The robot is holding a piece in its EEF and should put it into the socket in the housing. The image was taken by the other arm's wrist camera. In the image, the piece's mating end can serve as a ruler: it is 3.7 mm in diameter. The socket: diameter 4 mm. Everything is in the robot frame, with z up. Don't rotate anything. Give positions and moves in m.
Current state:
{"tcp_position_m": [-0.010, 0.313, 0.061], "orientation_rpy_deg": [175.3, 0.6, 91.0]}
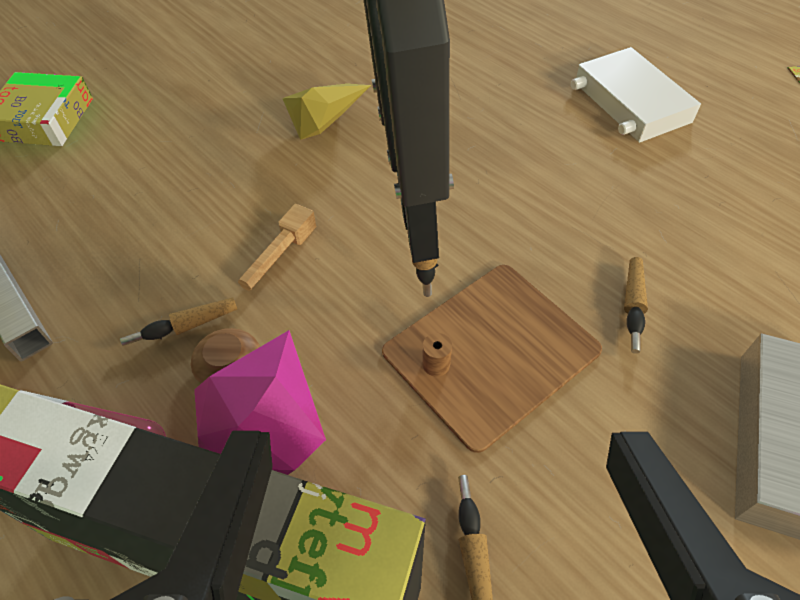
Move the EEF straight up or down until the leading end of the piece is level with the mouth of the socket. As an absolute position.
[-0.010, 0.313, 0.056]
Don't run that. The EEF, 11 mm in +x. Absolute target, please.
[0.001, 0.313, 0.061]
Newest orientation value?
[175.3, 0.6, 91.0]
